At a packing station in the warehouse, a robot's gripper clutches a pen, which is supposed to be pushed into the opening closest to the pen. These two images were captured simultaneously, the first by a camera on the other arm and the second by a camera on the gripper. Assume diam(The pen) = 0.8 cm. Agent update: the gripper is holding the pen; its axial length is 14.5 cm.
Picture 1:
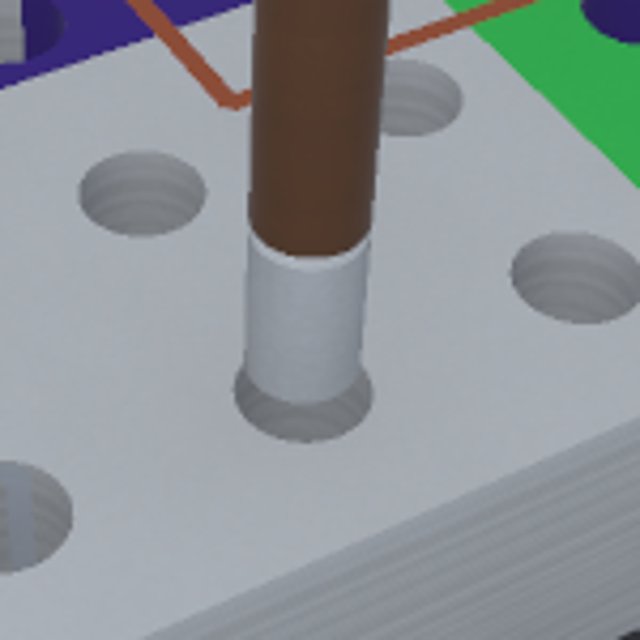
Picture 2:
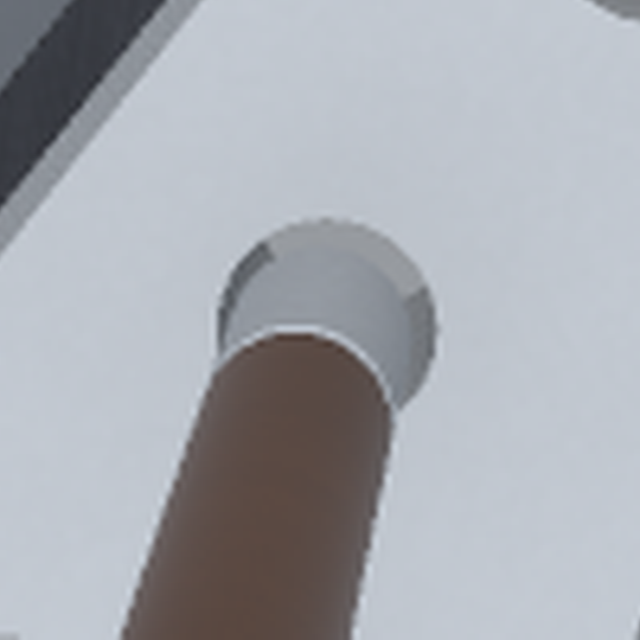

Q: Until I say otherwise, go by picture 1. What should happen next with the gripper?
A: It's lined up and straight, so slide it straight in.
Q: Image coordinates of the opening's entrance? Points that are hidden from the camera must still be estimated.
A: (303, 390)
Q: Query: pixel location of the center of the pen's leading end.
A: (301, 370)
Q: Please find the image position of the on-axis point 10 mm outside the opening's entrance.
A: (310, 288)
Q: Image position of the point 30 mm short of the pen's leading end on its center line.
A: (321, 21)
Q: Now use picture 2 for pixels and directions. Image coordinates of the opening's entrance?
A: (326, 329)
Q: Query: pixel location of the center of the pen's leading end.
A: (322, 331)
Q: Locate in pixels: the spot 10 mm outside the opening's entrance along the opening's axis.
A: (308, 396)
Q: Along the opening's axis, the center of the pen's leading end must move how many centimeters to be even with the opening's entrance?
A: 0.27 cm
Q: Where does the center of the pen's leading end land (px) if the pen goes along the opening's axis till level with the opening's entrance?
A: (327, 314)
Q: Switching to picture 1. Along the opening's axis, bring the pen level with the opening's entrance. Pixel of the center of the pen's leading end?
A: (299, 396)
